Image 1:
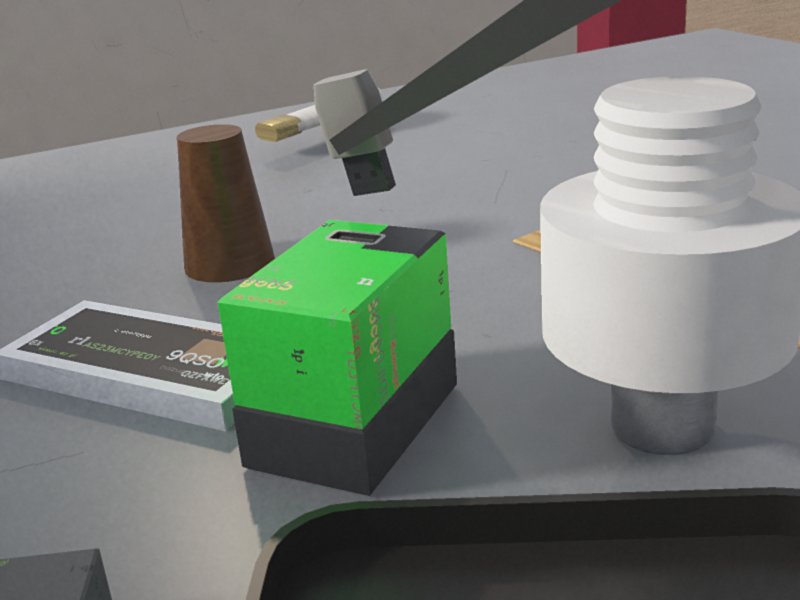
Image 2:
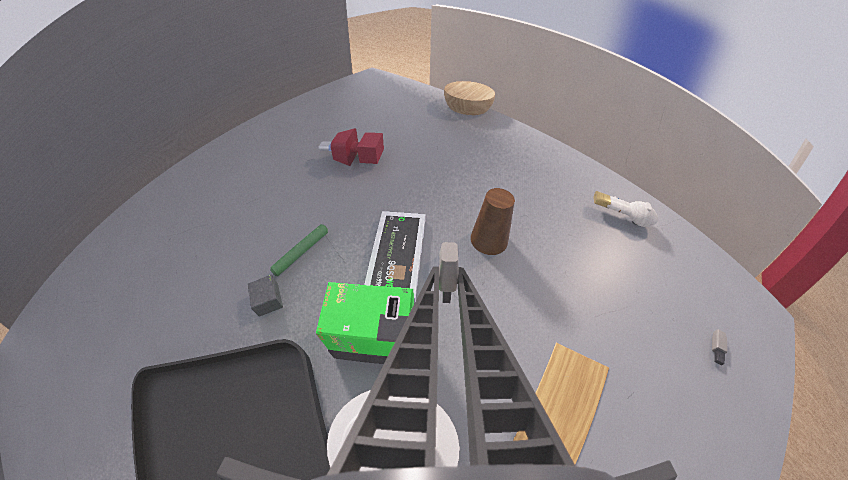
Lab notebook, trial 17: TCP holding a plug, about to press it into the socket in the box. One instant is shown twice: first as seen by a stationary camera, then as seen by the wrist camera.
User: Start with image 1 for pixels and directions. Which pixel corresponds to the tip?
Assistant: (374, 191)
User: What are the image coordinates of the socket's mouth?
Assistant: (355, 237)
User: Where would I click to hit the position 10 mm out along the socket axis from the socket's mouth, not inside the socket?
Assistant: (351, 199)
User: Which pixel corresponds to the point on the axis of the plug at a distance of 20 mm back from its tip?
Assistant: (354, 122)
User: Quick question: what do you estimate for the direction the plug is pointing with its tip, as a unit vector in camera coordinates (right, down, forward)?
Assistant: [0.27, 0.90, 0.34]
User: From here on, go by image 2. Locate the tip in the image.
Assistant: (446, 295)
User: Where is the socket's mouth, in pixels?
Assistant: (392, 307)
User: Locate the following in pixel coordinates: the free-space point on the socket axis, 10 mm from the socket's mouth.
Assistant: (391, 298)
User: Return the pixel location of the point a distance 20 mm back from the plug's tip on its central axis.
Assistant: (448, 270)
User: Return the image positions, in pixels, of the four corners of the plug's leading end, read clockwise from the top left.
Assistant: (442, 287), (450, 287), (450, 303), (442, 303)
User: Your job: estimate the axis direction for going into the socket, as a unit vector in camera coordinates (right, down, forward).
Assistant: [-0.02, 0.62, 0.79]
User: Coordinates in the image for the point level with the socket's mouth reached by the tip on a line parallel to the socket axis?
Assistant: (446, 296)
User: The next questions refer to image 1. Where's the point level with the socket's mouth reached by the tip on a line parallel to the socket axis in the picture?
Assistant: (375, 195)
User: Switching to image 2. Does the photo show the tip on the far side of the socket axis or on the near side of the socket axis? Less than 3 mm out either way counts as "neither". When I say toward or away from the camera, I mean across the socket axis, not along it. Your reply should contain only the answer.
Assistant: Far side
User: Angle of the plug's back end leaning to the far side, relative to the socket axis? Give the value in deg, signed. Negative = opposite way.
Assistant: 12
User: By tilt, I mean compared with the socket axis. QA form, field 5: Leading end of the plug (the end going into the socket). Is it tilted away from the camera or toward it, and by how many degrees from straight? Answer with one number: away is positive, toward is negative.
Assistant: -12°
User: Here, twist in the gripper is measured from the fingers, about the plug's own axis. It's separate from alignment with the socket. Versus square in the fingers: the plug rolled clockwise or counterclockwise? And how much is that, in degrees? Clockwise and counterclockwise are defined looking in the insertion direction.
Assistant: 0°
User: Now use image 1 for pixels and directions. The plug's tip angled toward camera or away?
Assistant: toward
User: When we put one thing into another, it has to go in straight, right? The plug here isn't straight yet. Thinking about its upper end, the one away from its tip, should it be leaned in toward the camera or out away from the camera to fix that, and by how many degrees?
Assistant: In toward the camera, 5 degrees.
